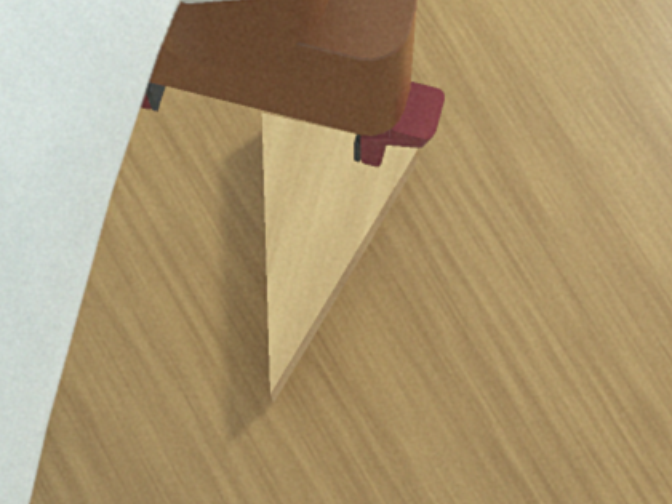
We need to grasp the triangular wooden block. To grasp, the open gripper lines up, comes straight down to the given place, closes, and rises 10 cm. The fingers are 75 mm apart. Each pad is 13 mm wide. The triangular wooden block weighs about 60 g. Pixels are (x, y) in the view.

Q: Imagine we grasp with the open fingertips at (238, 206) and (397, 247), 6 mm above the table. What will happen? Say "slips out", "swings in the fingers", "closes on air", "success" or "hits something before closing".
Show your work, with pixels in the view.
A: Way in: clear.
The fingers overlap it by 17 mm from their tips.
Width at the pads: 51 mm
Once gripped, the pads press on it about 15° from head-on.
Weight: about 60 g
Center of mass: (318, 223), 0 mm horizontally from the middle of where it's gripped
The pads can hold that.
Answer: success
